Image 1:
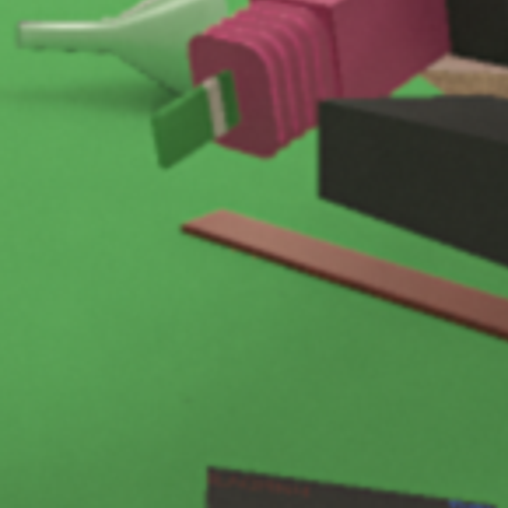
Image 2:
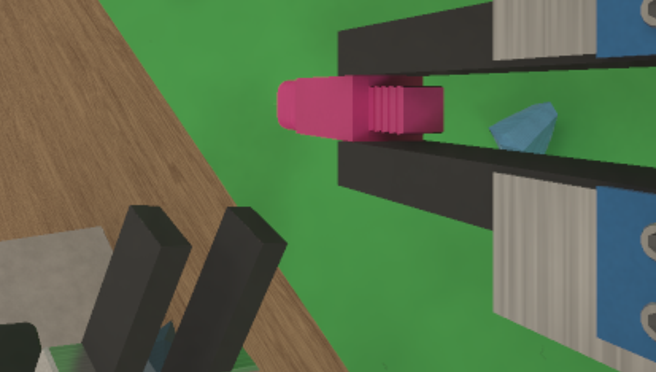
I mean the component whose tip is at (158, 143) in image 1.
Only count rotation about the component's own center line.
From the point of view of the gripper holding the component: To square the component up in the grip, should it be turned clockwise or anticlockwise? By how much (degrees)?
0°
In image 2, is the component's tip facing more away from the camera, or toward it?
Away
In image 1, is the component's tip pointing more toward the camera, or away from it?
Toward
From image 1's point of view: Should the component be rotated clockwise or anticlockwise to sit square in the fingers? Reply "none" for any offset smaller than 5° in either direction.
none
